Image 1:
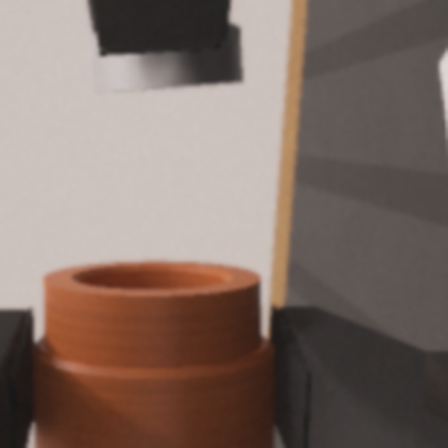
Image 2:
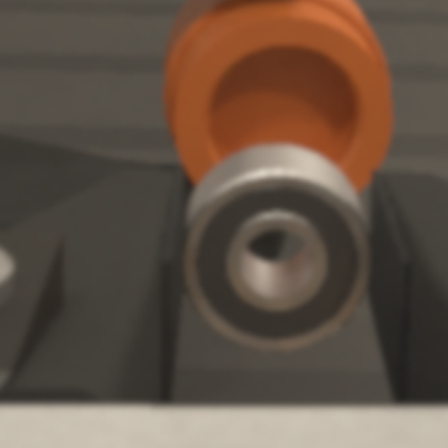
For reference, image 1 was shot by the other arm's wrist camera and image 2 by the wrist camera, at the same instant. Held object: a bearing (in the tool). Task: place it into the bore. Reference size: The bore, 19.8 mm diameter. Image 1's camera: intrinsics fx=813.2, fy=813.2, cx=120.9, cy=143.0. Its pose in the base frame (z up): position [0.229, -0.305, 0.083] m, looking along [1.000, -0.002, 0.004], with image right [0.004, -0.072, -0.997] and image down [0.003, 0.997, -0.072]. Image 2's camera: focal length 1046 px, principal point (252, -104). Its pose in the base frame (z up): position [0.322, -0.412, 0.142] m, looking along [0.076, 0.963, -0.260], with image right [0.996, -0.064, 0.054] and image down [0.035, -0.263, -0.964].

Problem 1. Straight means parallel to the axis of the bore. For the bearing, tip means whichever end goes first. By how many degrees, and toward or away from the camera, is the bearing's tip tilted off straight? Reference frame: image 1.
3 degrees, away from the camera.
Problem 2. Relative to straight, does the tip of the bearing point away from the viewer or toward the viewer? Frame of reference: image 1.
away
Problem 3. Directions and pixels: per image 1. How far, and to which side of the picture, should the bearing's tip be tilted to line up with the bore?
3° to the left
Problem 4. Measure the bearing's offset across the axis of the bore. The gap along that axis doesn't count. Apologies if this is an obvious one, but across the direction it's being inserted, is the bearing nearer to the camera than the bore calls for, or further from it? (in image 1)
nearer
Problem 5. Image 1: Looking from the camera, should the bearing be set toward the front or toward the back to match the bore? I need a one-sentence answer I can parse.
It should be set toward the back.
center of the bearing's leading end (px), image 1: (167, 88)
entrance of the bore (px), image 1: (151, 275)
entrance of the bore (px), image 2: (284, 122)
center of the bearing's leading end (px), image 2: (274, 231)
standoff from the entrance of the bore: 24.7 mm
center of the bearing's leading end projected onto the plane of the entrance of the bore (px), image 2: (257, 138)
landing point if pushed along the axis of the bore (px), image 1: (170, 279)
